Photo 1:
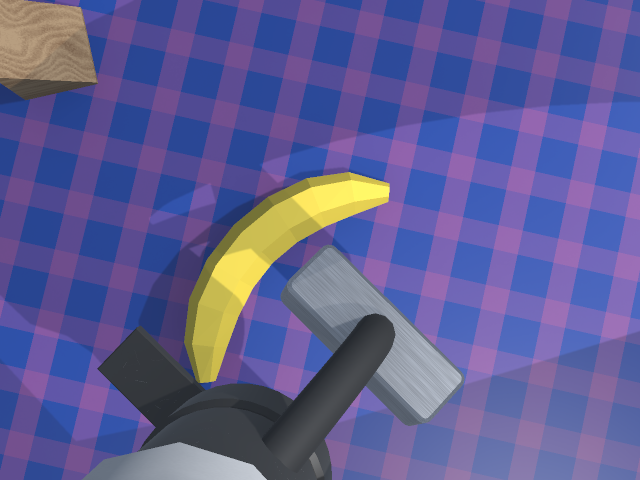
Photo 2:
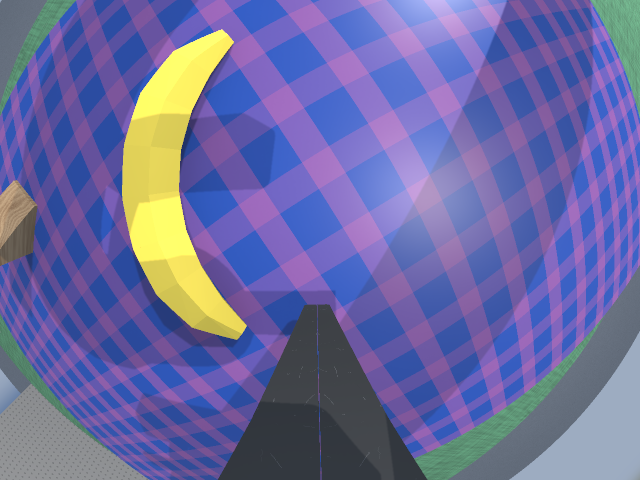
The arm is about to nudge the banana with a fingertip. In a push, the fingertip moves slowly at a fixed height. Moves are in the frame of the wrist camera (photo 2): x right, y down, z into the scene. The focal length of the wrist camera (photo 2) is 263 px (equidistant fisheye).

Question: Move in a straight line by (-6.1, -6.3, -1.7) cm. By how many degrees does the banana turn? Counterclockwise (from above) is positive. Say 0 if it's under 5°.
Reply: 10
